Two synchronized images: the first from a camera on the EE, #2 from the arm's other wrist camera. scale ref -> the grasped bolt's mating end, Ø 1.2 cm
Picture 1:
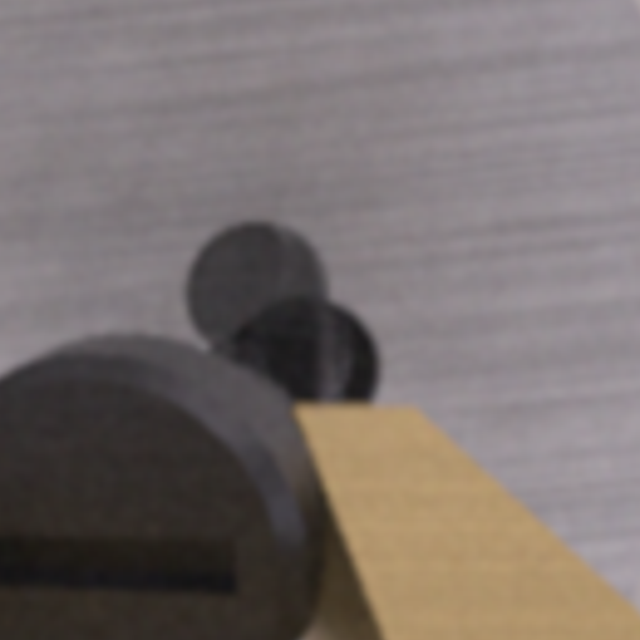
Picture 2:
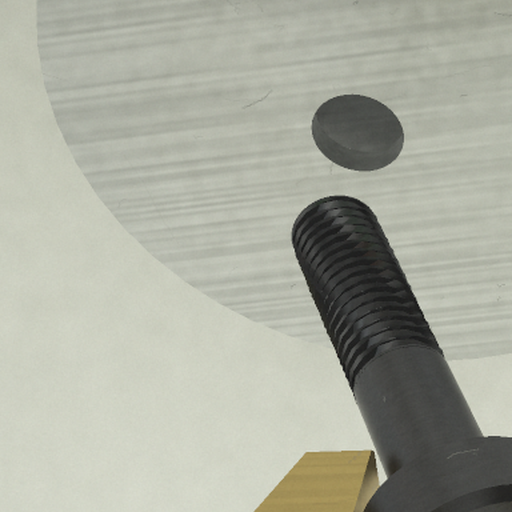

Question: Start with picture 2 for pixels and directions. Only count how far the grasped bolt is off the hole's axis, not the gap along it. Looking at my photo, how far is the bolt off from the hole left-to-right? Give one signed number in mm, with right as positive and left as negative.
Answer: -1.0 mm
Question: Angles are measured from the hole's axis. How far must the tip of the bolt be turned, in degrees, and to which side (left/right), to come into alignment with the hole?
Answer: 19.9 degrees, right
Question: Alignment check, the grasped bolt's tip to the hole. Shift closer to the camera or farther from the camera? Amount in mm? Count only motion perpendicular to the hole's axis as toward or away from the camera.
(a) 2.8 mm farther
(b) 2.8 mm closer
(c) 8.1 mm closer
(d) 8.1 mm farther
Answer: a
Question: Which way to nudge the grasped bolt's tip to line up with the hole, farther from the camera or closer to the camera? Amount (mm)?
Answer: 2.8 mm farther
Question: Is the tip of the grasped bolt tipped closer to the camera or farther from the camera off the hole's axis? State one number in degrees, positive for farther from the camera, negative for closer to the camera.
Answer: 9.2
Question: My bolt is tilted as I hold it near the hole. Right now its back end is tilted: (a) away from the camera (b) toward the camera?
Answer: b
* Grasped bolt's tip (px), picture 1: [311, 365]
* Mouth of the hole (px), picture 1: [257, 293]
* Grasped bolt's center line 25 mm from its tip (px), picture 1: [243, 427]
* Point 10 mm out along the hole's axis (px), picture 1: [276, 305]
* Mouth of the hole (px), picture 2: [357, 133]
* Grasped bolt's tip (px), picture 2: [333, 231]
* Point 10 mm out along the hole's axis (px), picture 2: [350, 176]
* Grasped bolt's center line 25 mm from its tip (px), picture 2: [386, 348]
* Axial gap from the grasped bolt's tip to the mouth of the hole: 25.6 mm
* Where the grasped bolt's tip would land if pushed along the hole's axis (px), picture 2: [353, 116]
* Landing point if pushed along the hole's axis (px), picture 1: [257, 324]
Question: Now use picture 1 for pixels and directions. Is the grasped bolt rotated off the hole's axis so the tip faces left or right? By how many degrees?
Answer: 21.7 deg right
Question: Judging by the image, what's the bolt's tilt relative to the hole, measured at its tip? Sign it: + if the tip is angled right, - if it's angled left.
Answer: 21.7°
